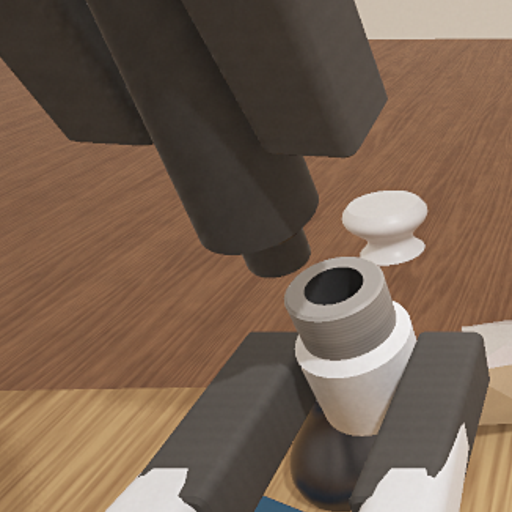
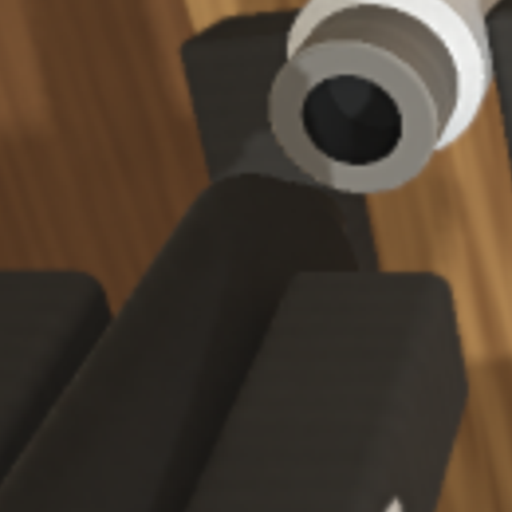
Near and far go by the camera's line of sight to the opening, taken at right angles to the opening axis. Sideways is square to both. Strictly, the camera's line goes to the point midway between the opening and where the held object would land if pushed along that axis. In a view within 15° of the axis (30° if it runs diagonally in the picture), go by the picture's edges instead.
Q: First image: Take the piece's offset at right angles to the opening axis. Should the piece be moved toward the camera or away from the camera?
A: away from the camera
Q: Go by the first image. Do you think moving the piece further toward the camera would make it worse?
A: Yes
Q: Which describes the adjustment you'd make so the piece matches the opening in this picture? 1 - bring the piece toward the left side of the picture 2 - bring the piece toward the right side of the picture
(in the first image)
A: 2
